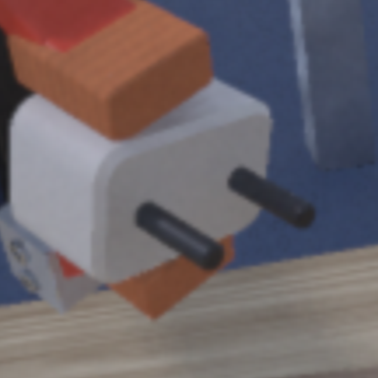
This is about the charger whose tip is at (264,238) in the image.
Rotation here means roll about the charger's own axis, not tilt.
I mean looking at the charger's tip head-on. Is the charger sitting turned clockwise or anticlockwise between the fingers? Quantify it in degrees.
17.3 deg clockwise

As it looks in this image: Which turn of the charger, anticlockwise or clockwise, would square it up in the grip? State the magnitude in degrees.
17.3 deg anticlockwise
